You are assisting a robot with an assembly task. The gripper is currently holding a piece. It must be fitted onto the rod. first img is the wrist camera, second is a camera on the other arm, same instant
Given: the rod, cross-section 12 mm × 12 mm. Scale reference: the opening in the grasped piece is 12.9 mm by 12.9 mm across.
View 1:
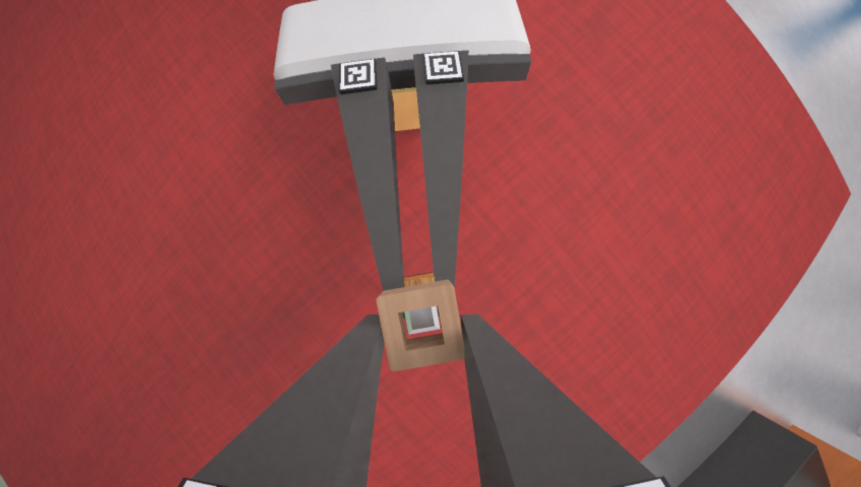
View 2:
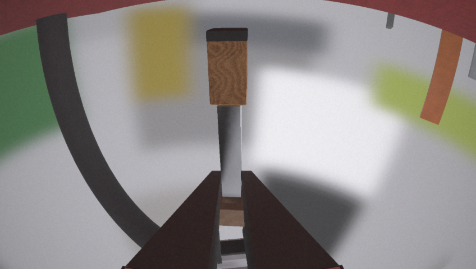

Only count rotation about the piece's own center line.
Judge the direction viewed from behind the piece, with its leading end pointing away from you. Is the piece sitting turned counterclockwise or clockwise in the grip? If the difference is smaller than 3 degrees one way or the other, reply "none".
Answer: Counterclockwise
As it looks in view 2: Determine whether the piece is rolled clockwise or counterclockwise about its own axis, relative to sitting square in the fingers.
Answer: Clockwise
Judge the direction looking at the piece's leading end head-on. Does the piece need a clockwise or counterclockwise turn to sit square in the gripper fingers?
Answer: Counterclockwise
